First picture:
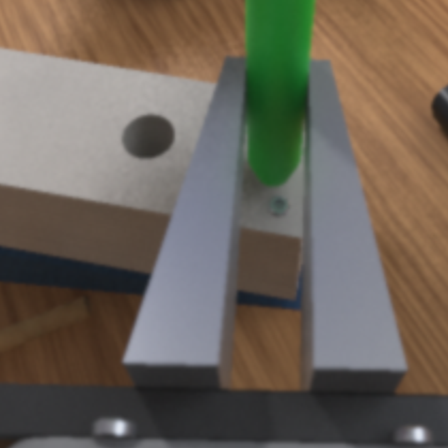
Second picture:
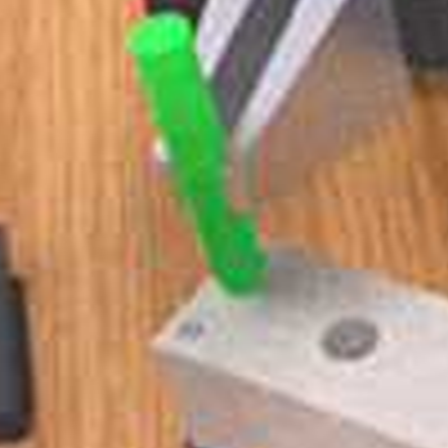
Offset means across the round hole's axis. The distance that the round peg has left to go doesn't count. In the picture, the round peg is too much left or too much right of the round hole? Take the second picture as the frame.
Too much left

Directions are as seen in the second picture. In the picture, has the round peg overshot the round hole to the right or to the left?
It has overshot to the left.

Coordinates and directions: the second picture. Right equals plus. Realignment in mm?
16.7 mm

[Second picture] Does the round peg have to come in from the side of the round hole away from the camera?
Yes
